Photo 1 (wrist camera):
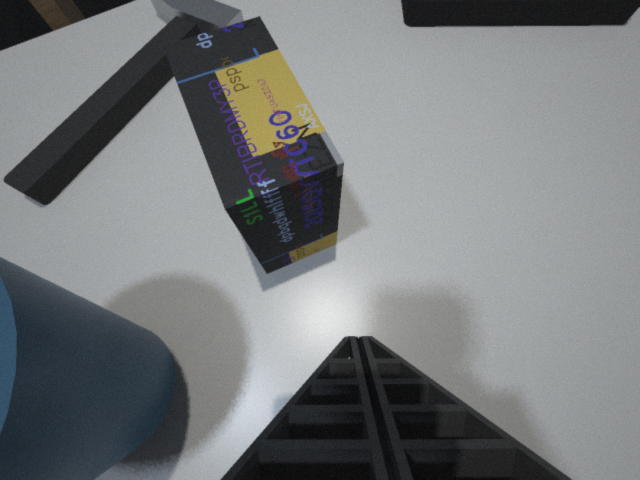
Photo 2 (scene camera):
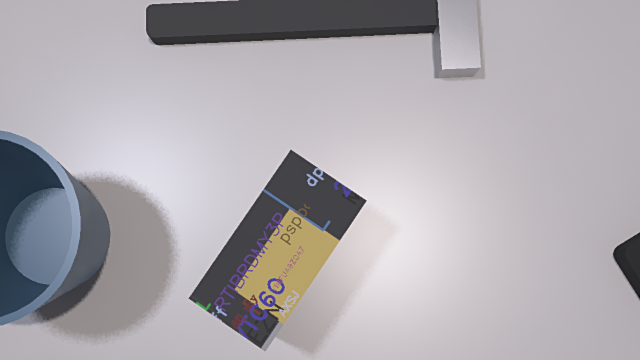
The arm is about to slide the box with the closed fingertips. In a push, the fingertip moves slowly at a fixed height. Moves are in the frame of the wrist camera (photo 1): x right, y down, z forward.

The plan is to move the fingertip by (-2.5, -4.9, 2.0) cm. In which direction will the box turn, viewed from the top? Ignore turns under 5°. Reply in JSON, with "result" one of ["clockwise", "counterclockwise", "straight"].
{"result": "straight"}

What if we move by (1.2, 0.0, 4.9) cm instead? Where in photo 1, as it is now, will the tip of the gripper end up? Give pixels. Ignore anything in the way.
(371, 309)

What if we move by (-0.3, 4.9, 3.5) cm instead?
(340, 434)

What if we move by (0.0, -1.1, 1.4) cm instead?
(353, 301)

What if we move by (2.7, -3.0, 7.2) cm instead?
(393, 242)

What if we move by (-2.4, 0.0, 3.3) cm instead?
(289, 318)

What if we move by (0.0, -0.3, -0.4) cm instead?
(359, 339)

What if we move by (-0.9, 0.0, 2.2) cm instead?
(327, 325)

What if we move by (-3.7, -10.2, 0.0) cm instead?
(237, 8)
